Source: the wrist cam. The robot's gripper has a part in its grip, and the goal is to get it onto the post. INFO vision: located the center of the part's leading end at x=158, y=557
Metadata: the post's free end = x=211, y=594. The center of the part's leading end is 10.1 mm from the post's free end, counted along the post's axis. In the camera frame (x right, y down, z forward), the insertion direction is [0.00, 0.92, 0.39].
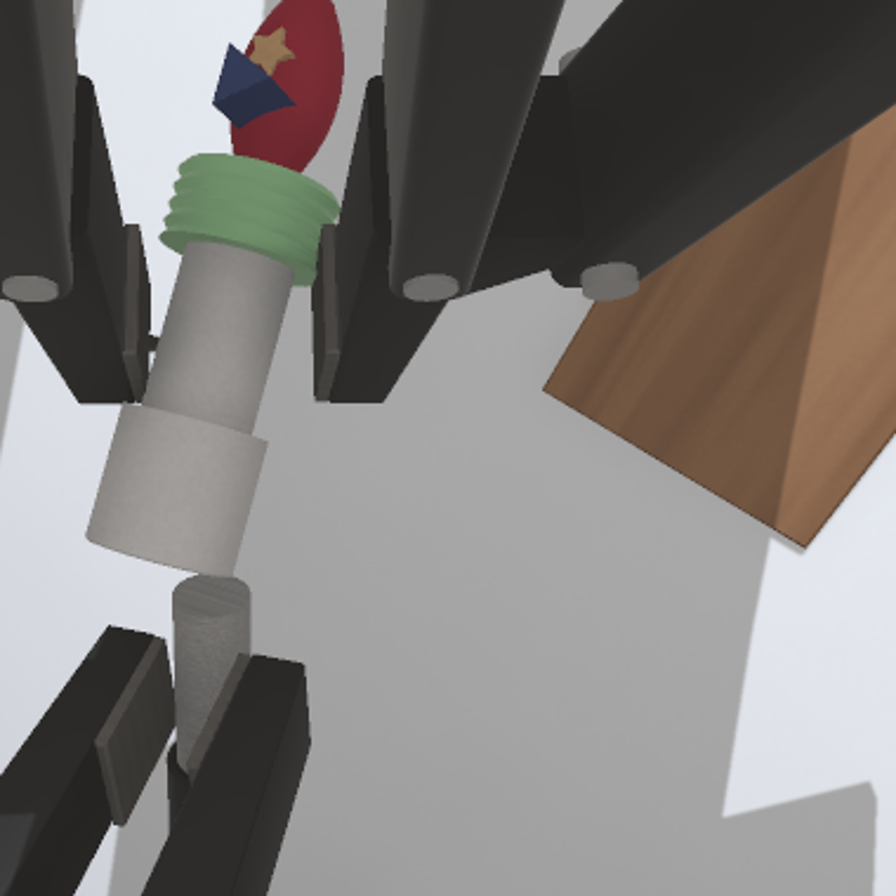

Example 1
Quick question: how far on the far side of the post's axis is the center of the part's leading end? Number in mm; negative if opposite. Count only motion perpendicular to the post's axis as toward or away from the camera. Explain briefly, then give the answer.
Leading end at x=158, y=557, post at x=211, y=594
Gap along the axis ≈ 10.1 mm
Pushed straight on, it lands at x=161, y=629
Its miss has a component of 33.5 px towards the camera
Scale that way ≈ 4.64 px/mm
Offset = 33.5 / 4.64 = 7.2 mm
Final answer: -7.2
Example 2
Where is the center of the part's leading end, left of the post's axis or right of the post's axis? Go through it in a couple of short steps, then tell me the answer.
Leading end at x=158, y=557, post at x=211, y=594
Gap along the axis ≈ 10.1 mm
Pushed straight on, it lands at x=161, y=629
Its miss has a component of 51.1 px left
Scale that way ≈ 8.11 px/mm
Offset = 51.1 / 8.11 = 6.3 mm
Final answer: Left
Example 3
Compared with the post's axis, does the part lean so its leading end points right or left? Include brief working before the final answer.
Leading end at x=158, y=557
50 mm back along its center line: x=269, y=153
If it were straight, that would be at x=143, y=124
The difference has a component of 131.1 px right
At about 9.1 px/mm, that's 131.1 / 9.1 = 14.4 mm
Its back end leans asin(14.4 / 50) = 17° that way, so its leading end points left
Final answer: Left
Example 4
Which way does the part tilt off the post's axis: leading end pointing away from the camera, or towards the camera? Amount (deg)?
27° towards
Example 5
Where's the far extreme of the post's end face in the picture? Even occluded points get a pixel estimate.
x=210, y=573
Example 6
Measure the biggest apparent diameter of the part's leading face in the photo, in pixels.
152
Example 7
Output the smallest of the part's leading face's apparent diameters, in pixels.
12
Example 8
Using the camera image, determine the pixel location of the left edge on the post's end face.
x=171, y=595
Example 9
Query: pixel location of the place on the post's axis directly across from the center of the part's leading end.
x=210, y=525
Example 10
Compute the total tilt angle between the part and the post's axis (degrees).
32
